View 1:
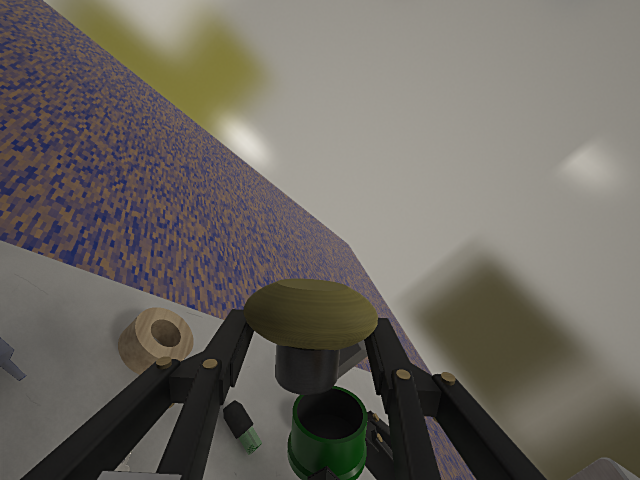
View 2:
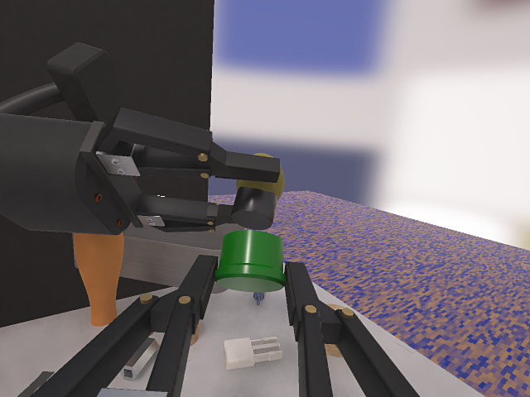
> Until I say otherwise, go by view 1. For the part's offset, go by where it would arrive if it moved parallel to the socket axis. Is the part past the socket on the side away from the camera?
No
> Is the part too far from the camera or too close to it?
Too close to the camera, by 2 mm.
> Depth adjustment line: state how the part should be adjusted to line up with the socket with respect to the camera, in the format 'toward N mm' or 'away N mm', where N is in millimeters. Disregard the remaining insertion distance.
away 2 mm
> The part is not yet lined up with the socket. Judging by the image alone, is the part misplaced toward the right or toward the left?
Toward the left
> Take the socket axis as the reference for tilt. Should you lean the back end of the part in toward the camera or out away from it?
toward
